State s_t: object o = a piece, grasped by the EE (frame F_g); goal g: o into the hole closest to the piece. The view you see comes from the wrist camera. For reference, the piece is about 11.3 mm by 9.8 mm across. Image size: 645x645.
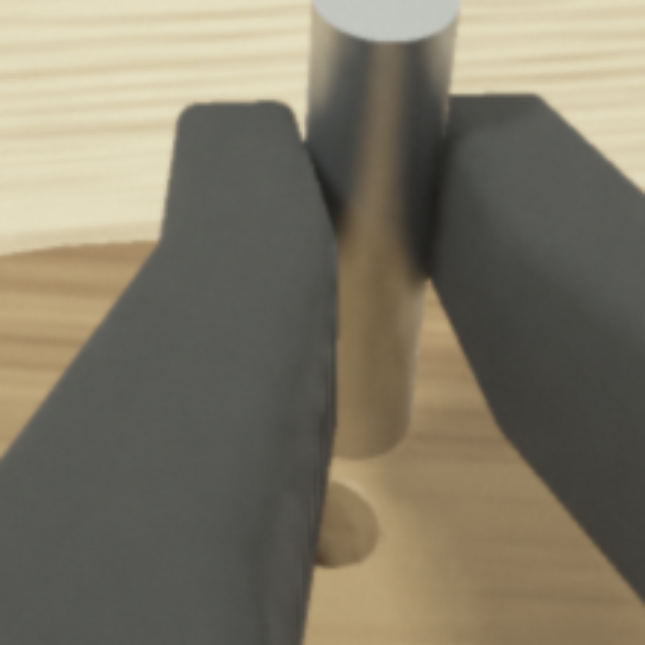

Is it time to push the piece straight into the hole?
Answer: Not yet. Tilt the piece's back end 6° right and 7° away from the camera, pivoting on its bottom. Turn it 23° counterclockwise, as seen from its back end. Then slide it straight in.
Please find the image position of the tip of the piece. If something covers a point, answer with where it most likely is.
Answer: [350, 411]
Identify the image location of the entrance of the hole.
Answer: [323, 517]
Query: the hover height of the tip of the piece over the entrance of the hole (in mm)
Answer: 12.8
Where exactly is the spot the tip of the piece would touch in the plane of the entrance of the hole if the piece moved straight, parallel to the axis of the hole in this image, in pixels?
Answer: [323, 517]
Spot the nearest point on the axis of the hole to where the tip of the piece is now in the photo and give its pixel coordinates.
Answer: [350, 411]
